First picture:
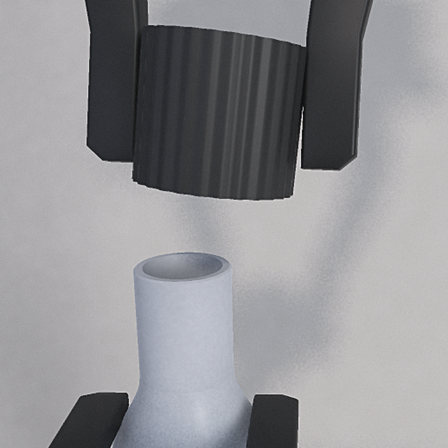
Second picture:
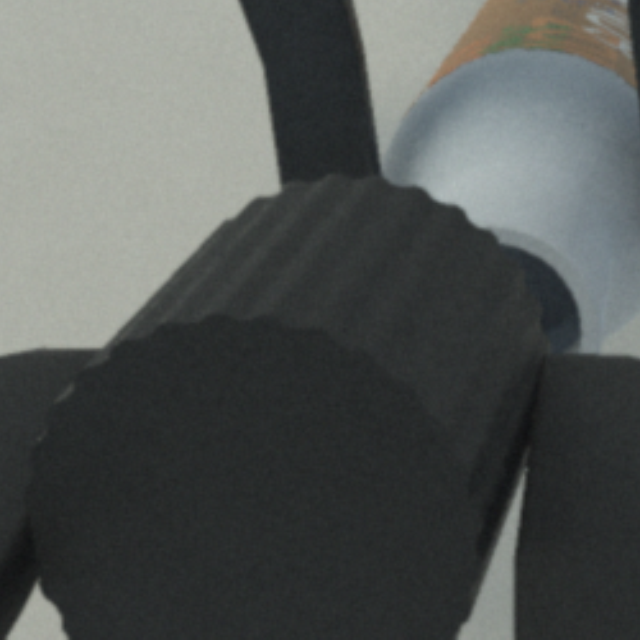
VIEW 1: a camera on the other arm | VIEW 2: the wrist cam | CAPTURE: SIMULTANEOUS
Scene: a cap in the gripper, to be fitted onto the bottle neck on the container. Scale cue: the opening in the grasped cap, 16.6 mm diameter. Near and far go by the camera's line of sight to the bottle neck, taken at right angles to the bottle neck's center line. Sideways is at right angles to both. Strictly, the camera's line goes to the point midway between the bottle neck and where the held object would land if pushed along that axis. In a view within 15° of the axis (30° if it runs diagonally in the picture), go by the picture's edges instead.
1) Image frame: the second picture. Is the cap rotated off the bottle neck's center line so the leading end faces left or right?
Right

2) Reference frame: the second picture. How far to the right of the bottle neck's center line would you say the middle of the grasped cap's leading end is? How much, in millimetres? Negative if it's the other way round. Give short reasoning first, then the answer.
Leading end at [360, 357], bottle neck at [489, 332]
Gap along the axis ≈ 13.3 mm
Pushed straight on, it lands at [395, 289]
Its miss has a component of 103.3 px left
Scale that way ≈ 15.27 px/mm
Offset = 103.3 / 15.27 = 6.8 mm
Answer: -6.8

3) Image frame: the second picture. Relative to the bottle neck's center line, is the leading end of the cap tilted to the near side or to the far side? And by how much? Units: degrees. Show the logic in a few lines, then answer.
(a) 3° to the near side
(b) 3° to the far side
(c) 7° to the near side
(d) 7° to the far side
If it were straight, the cap would be seen about 21° from end-on
It's seen about 28° from end-on
Its back end leans 28 - 21 = 7° to the far side, so its leading end points to the near side
Answer: c
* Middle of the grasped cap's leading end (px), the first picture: [214, 185]
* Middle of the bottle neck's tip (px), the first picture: [182, 265]
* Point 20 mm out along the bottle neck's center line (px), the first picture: [177, 135]
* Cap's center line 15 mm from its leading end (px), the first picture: [223, 78]
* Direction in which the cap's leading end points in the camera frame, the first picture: [-0.12, 0.97, 0.19]
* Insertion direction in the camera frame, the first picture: [-0.01, 0.96, 0.27]
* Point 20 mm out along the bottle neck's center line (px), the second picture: [452, 449]
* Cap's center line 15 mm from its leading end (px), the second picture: [283, 481]
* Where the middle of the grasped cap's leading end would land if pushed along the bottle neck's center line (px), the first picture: [216, 274]

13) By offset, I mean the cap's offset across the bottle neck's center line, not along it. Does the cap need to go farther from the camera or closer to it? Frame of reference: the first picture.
Farther from the camera, by 4.6 mm.

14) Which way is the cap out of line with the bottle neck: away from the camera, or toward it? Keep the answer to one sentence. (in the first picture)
It is out of line toward the camera.
